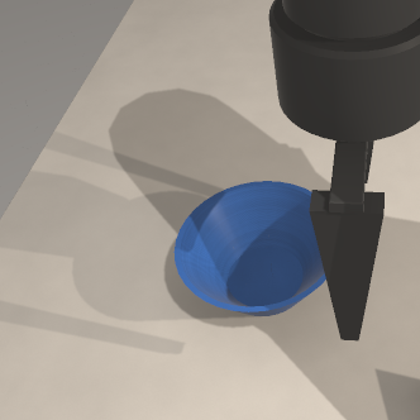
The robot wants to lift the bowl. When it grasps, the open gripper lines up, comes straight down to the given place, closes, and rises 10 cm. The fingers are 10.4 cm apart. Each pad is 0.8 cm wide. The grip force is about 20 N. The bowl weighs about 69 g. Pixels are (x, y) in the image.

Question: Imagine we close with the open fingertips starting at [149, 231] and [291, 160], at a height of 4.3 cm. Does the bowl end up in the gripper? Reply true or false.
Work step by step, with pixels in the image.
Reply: Way in: clear.
Between the pads: nothing. They close 0.2 cm short of it.
Answer: false
